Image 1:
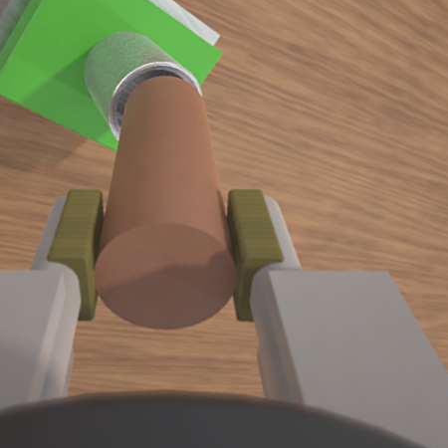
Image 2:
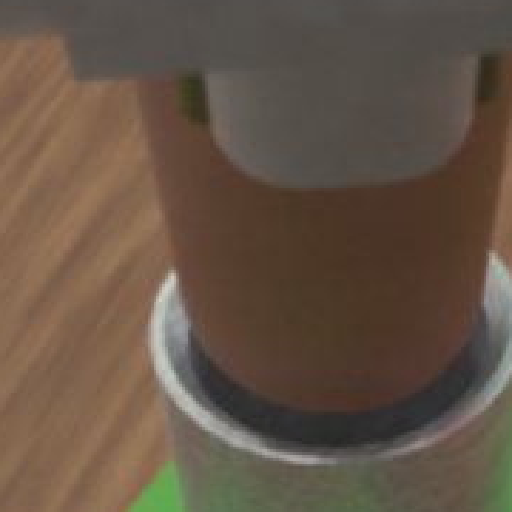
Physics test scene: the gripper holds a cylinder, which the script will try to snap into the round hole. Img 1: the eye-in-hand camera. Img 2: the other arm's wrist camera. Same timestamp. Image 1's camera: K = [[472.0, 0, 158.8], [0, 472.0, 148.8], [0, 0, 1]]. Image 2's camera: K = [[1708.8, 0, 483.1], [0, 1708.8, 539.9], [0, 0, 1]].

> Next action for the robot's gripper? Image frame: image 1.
Swing the cylinder's rear end 19.4° right, pivoting on its leading end. Move the cylinder 1 mm left. Then push it straight in.
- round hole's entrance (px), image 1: (157, 110)
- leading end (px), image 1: (165, 114)
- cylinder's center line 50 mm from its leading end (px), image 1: (165, 196)
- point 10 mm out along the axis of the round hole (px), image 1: (166, 121)
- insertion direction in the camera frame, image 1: [-0.32, -0.44, 0.84]
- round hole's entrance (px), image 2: (337, 317)
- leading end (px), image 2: (332, 270)
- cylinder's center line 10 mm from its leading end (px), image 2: (331, 217)
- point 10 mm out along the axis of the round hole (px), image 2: (332, 237)
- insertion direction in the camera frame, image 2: [-0.02, 0.60, 0.80]
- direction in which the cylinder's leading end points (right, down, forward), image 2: [-0.07, 0.31, 0.95]
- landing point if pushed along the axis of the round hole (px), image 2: (335, 308)
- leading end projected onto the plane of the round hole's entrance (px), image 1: (160, 109)
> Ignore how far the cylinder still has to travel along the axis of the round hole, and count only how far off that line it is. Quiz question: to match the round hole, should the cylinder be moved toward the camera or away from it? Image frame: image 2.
Toward it
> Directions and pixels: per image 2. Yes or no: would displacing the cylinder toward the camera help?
Yes
